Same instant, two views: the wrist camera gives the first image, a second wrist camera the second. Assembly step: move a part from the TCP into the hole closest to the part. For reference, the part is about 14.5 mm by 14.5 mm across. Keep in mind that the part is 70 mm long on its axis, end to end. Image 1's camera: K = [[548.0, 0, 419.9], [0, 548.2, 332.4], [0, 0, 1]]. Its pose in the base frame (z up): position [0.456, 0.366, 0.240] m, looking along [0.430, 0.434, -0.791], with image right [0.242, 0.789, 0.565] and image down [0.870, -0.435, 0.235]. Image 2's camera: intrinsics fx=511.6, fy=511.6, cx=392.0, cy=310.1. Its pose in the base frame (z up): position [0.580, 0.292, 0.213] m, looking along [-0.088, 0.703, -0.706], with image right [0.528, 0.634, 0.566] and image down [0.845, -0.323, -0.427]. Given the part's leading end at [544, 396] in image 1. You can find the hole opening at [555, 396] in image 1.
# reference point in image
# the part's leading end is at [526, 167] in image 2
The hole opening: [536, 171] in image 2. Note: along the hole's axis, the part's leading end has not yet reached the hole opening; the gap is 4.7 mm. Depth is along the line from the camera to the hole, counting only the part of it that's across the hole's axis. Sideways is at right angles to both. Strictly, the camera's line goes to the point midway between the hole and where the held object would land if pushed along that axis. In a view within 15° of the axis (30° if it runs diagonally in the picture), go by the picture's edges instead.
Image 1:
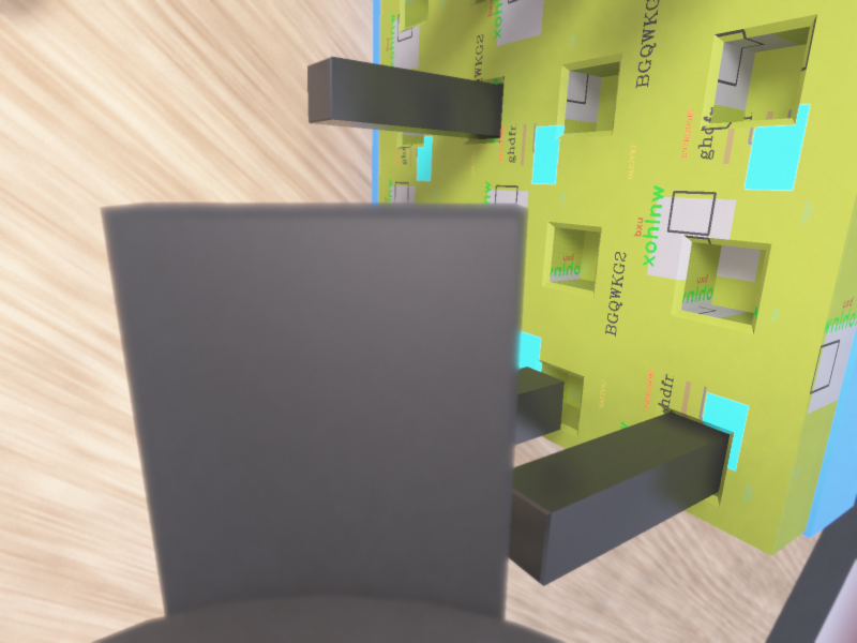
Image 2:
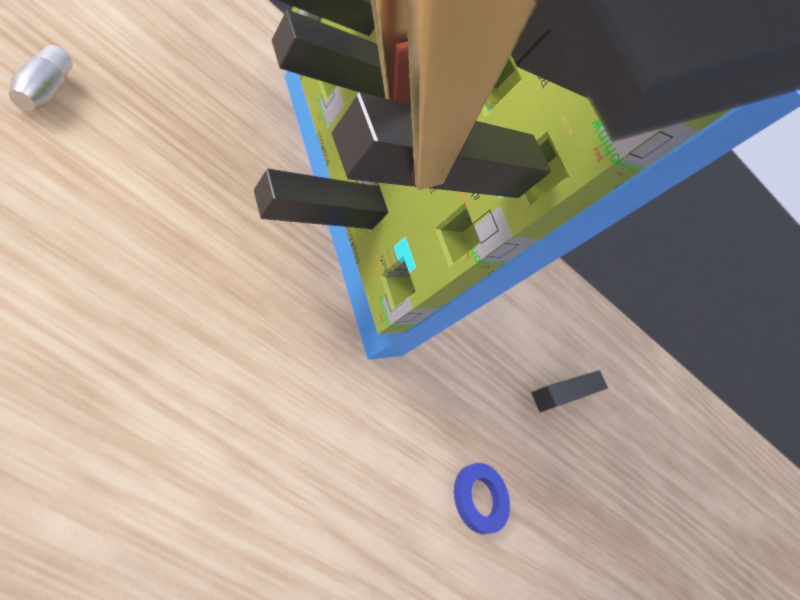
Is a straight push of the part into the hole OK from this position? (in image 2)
No. Swing the part's back end 2° up in the image, pivoting on its tip. Shift the part 0.7 mm down in the image and 0.8 mm towards the camera. Then slide it straight in.
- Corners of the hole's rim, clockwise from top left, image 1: [538, 364], [579, 379], [573, 431], [534, 412]
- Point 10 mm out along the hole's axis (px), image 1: [531, 403]
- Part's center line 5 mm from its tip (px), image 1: [532, 400]
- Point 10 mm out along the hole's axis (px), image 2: [518, 167]
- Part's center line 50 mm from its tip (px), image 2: [413, 147]
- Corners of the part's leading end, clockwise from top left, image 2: [504, 163], [533, 137], [550, 171], [520, 196]
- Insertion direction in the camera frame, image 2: [0.77, -0.03, 0.64]
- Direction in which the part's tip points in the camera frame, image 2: [0.78, -0.07, 0.63]
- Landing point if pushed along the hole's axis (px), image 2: [535, 169]
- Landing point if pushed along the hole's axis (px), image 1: [556, 393]
